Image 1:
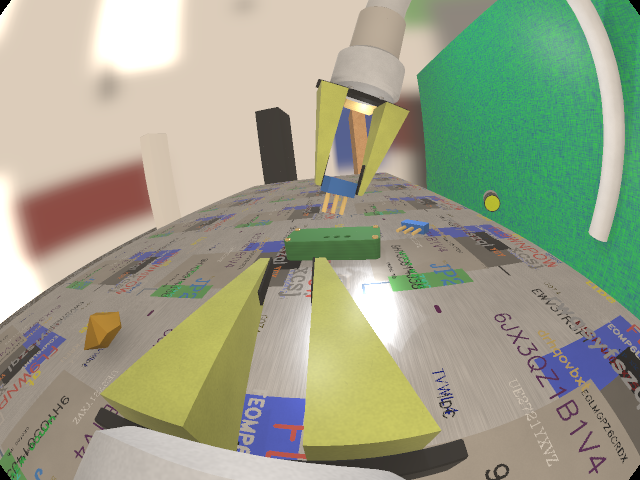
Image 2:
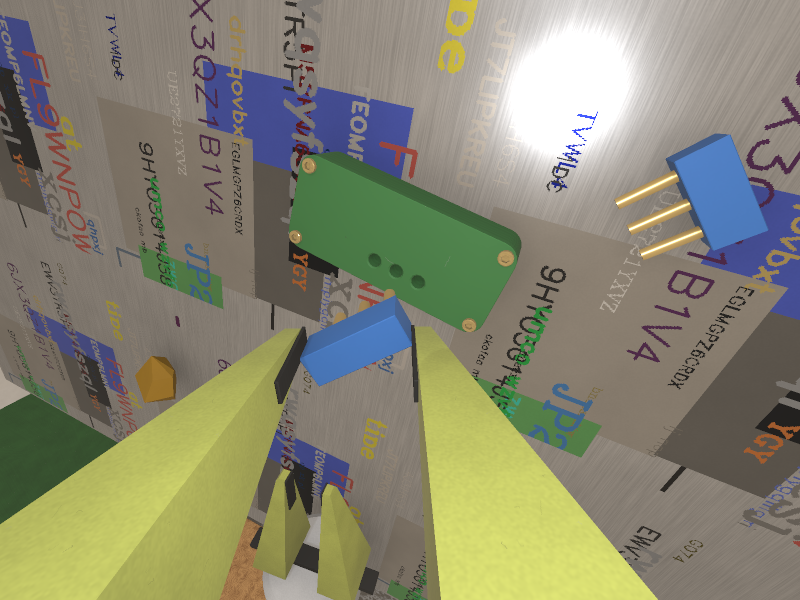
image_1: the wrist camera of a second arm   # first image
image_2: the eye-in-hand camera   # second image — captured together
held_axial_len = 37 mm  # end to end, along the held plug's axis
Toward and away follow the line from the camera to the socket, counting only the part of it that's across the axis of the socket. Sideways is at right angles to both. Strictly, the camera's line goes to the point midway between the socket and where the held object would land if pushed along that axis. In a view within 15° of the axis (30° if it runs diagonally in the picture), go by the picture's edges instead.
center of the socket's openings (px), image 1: (336, 236)
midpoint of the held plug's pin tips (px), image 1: (332, 213)
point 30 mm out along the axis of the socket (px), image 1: (334, 210)
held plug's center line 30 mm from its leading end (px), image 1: (339, 185)
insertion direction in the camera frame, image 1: [0.11, 0.94, 0.33]
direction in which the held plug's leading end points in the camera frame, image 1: [-0.24, 0.94, 0.26]
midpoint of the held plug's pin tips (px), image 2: (364, 305)
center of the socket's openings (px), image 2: (395, 271)
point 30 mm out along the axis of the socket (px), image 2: (369, 296)
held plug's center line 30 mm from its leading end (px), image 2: (357, 342)
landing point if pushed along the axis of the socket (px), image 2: (390, 281)
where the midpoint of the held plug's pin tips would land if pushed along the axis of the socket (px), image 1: (335, 238)

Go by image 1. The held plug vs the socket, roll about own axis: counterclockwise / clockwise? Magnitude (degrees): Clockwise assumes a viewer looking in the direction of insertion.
counterclockwise, 47°

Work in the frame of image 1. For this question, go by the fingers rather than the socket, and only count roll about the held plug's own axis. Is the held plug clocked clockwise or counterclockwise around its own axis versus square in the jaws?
counterclockwise

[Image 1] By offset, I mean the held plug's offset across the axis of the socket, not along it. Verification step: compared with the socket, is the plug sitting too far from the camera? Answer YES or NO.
NO

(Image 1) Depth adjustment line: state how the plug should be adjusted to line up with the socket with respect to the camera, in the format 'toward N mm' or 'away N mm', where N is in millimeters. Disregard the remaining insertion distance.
away 6 mm

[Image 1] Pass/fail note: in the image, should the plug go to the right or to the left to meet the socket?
To the right

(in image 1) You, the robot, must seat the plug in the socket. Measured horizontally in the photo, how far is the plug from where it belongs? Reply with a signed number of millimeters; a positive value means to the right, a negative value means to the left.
-2 mm

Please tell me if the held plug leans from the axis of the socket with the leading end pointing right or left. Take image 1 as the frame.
left

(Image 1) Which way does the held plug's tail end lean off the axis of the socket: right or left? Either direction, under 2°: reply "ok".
right

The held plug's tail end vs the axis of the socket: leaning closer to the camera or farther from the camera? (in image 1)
farther

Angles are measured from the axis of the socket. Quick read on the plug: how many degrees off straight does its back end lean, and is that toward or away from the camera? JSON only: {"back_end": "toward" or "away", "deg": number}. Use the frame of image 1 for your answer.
{"back_end": "away", "deg": 5}

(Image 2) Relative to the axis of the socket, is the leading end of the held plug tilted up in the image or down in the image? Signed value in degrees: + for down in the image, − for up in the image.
-14
